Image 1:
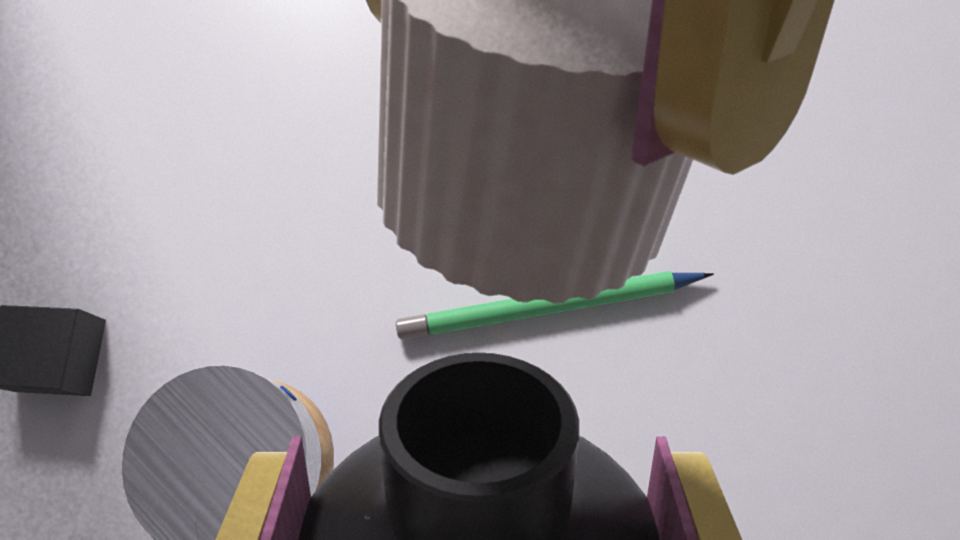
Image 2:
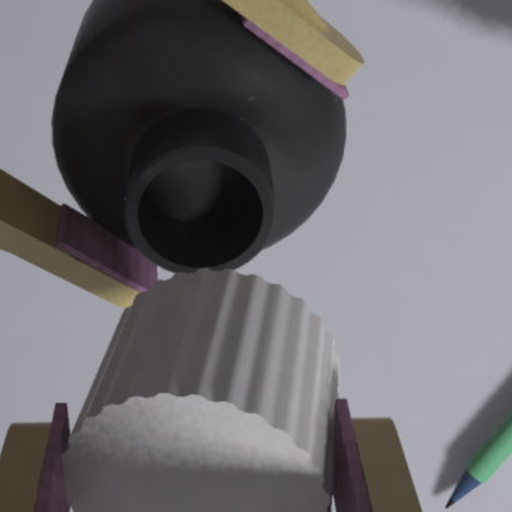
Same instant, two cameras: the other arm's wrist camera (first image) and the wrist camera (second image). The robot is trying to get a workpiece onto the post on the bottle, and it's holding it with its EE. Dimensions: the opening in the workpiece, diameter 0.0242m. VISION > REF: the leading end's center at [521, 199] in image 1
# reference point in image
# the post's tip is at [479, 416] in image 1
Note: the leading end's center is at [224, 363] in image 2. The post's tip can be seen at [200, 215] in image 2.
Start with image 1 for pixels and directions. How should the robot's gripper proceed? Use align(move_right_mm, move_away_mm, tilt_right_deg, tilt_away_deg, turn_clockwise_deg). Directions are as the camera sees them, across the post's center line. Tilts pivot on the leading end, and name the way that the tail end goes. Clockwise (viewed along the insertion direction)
align(-4.0, -7.3, -7, 8, 0)
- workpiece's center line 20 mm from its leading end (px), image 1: [558, 7]
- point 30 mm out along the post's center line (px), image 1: [479, 173]
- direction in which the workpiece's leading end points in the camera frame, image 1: [-0.11, 0.72, 0.68]
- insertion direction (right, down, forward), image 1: [0.00, 0.82, 0.57]
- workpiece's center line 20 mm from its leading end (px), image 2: [195, 484]
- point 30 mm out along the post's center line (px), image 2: [202, 349]
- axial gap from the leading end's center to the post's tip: 23.3 mm
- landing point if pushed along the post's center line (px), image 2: [220, 260]
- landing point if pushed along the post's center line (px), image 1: [515, 372]
